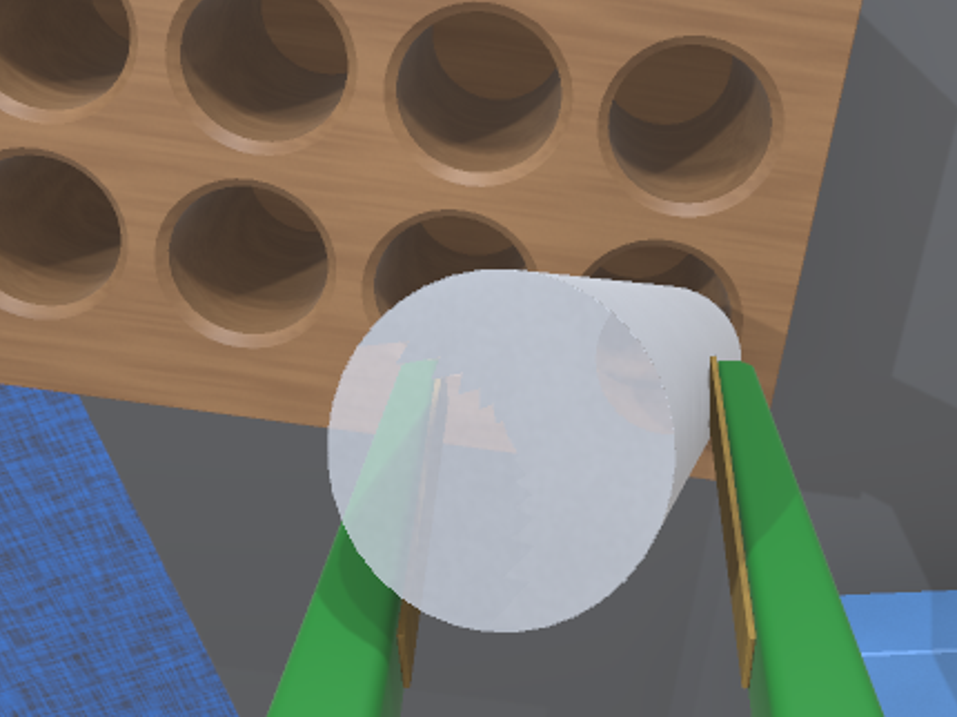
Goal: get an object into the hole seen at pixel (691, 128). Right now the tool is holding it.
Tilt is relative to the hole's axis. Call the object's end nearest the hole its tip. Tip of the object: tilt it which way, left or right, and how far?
4.3° to the left
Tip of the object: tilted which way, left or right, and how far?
4.3° to the right
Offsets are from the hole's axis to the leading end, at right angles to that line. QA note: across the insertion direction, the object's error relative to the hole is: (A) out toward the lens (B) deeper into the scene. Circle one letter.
B
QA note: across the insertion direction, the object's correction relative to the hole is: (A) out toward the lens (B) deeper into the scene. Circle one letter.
A
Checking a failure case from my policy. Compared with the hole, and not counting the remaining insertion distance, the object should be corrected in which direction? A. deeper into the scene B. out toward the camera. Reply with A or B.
B
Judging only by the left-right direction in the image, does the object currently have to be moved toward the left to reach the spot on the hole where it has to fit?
No
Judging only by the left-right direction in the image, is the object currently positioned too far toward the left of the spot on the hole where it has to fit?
Yes
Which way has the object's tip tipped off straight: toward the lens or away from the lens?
Away from the lens, by 24.6°.
